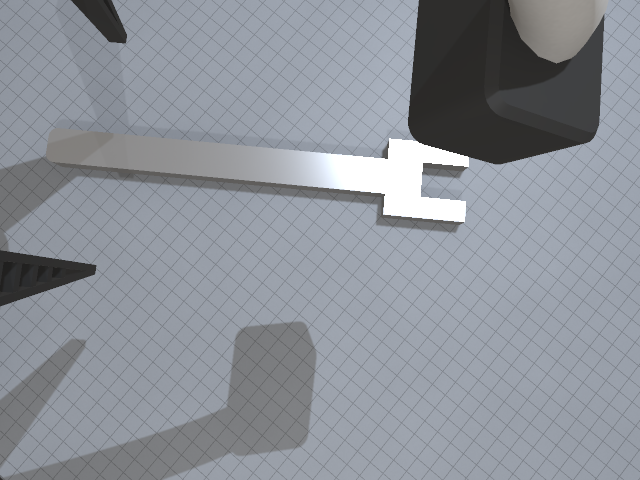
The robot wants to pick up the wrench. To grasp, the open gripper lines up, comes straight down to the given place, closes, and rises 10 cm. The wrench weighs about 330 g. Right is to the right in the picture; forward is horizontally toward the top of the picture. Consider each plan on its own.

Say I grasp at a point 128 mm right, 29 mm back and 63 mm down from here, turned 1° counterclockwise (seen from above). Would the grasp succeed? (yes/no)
no

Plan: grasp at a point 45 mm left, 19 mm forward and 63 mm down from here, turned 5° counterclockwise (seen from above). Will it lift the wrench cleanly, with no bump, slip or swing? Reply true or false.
false

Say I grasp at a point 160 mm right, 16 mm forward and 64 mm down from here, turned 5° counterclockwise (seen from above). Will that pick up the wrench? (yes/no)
no
